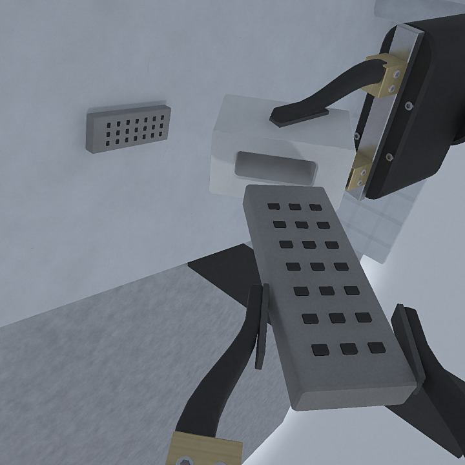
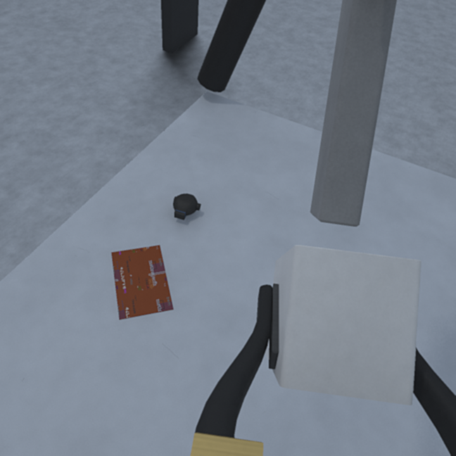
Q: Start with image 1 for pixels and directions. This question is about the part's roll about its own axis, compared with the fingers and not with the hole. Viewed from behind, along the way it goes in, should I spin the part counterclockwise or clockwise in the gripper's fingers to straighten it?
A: counterclockwise
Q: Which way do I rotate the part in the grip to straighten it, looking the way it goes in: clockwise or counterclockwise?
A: counterclockwise
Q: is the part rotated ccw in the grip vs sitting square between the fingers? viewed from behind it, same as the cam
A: no
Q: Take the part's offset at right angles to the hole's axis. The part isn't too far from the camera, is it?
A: Yes, it is.
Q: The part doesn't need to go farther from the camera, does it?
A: No, it doesn't.
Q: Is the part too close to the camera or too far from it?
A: Too far
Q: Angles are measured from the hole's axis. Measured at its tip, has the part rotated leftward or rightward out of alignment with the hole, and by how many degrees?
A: Leftward, 15°
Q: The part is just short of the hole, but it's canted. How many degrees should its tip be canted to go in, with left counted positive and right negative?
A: -15°
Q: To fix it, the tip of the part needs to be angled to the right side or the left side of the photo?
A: It needs to be angled to the right side.
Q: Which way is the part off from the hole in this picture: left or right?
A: right
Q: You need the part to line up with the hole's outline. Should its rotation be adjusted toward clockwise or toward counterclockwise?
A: It should be adjusted toward counterclockwise.
